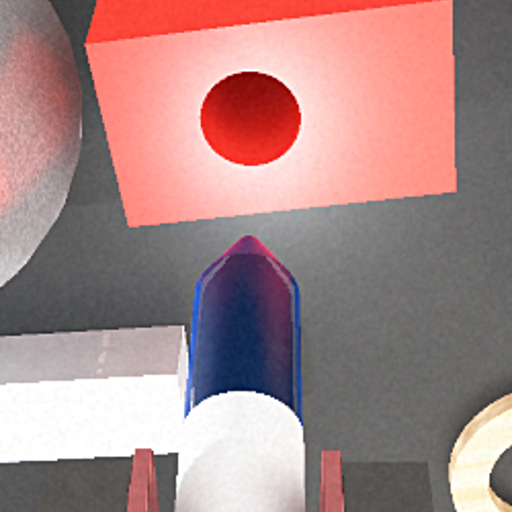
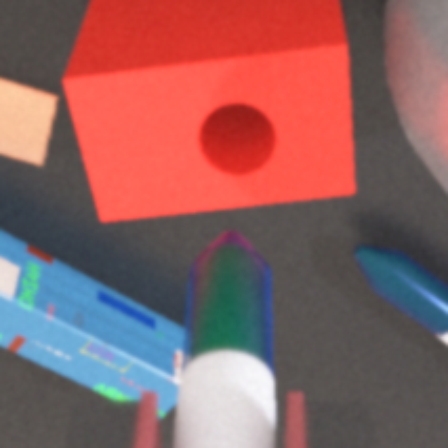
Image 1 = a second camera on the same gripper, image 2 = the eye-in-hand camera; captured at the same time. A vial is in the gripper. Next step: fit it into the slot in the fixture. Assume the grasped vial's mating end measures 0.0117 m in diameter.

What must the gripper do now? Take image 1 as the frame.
It's lined up and straight, so slide it straight in.
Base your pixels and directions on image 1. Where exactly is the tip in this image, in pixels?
(248, 246)
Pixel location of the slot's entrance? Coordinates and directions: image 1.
(250, 120)
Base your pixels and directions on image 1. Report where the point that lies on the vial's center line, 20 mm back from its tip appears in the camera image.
(245, 351)
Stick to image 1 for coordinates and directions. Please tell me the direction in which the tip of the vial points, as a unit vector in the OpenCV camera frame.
[0.01, -0.70, 0.72]
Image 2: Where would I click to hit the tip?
(231, 238)
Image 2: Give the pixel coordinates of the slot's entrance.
(237, 140)
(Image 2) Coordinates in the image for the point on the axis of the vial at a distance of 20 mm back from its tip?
(228, 320)
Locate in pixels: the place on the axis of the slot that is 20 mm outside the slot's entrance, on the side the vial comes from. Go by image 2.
(235, 199)
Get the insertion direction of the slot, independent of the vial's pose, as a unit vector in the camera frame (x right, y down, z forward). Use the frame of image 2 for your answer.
[0.01, -0.70, 0.72]
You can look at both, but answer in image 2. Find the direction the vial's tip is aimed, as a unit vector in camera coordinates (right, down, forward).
[0.01, -0.70, 0.72]
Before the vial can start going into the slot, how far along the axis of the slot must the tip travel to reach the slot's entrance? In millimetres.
31 mm
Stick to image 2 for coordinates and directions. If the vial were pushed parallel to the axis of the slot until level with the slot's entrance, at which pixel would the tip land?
(235, 140)
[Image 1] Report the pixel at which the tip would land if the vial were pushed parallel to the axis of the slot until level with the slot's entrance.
(253, 120)
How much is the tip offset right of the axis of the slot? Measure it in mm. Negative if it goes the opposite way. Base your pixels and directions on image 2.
0
